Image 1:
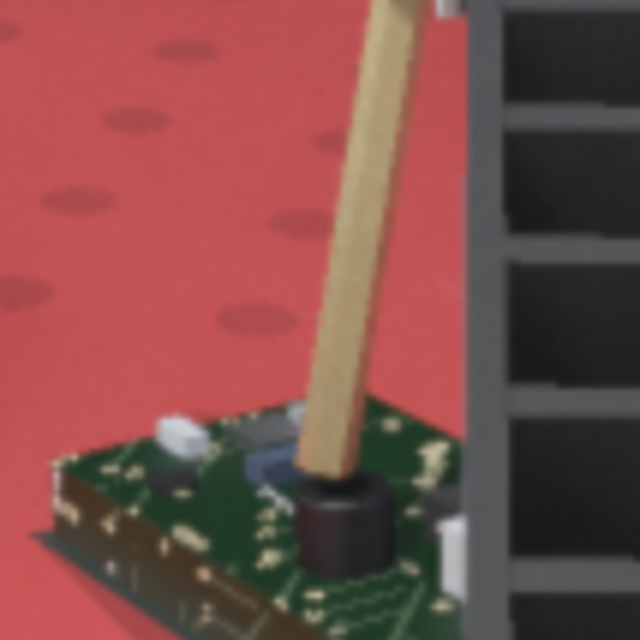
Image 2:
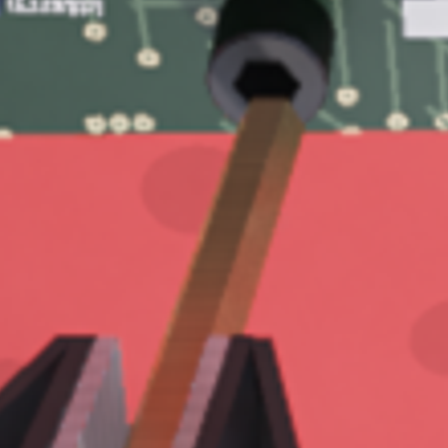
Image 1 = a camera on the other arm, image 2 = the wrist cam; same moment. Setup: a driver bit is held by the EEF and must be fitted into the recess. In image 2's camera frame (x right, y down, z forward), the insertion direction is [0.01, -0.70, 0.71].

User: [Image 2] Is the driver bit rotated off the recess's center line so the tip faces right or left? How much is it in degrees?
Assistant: Right, 4°
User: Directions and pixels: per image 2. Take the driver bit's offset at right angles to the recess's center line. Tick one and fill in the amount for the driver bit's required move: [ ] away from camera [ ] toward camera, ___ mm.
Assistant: Toward camera, 3 mm
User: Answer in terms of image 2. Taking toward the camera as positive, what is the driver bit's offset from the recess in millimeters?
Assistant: -3 mm
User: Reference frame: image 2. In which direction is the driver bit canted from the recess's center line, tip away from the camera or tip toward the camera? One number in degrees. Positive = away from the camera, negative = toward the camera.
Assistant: 13
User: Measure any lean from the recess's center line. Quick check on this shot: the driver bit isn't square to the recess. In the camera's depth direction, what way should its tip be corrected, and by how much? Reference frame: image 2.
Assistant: Toward the camera, 13°
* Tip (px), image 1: (323,471)
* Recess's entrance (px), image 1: (343,486)
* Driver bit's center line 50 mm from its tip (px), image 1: (399,14)
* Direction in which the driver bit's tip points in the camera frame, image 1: [-0.16, 0.99, -0.01]
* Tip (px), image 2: (272,125)
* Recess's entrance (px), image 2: (266,85)
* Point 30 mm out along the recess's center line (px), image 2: (230,303)
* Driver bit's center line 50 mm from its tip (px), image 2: (183,395)
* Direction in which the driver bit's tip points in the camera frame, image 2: [0.02, -0.51, 0.86]
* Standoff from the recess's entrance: 2 mm
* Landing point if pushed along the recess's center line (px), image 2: (274,109)
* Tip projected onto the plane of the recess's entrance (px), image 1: (324,492)
